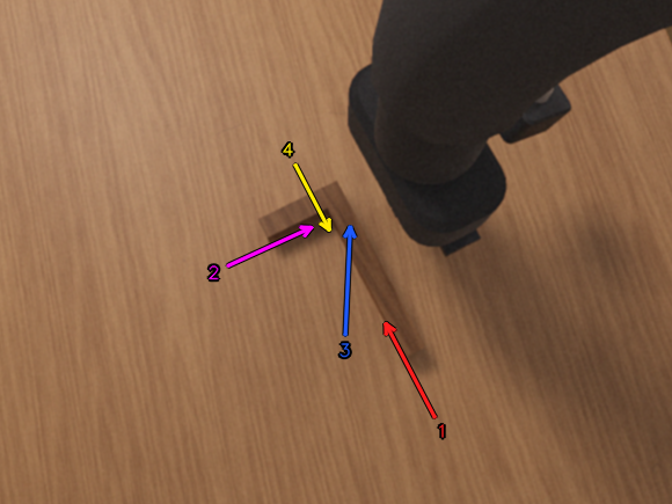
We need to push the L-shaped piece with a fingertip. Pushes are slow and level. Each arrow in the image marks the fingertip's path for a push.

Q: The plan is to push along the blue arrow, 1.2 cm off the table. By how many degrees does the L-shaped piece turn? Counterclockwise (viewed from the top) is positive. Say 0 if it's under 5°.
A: 0

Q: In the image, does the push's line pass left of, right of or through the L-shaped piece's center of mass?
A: Through it

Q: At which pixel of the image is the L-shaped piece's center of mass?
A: [349, 254]
